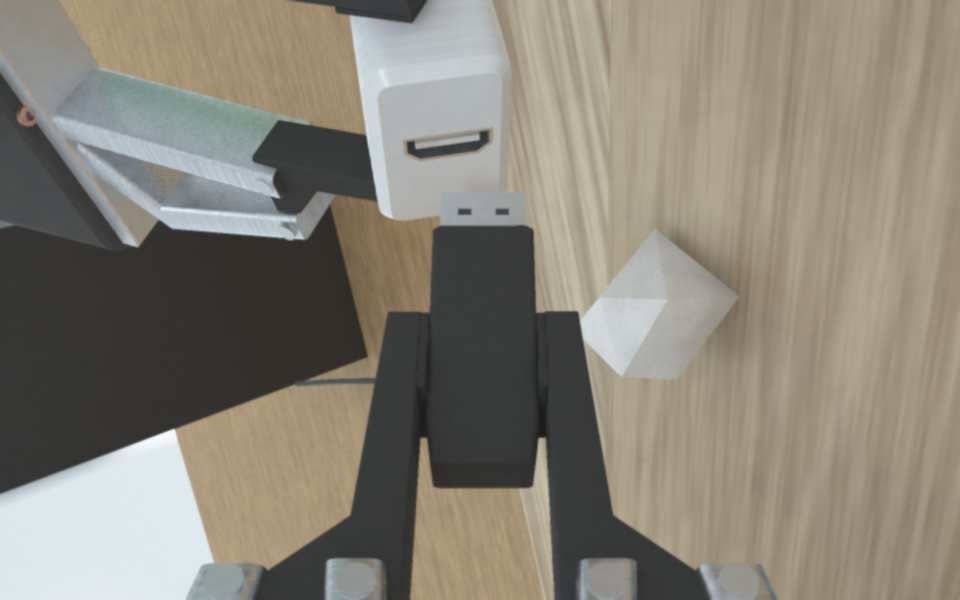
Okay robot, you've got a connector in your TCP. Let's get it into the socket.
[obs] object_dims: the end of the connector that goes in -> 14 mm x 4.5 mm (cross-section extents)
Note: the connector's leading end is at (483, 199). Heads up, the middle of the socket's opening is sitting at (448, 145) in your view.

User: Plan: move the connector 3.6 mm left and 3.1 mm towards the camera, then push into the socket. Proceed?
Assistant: No. Swing the connector's back end 11.0° right, pivoting on its tip. Then make that move, and push it straight in.
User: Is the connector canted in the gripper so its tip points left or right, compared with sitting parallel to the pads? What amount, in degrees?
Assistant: 0.0°
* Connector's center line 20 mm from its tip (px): (483, 299)
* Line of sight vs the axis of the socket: 48.6°
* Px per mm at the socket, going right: 5.8
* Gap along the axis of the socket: 10.9 mm
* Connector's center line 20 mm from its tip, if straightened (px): (507, 297)
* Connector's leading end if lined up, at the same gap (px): (459, 193)
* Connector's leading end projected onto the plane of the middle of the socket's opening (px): (471, 151)
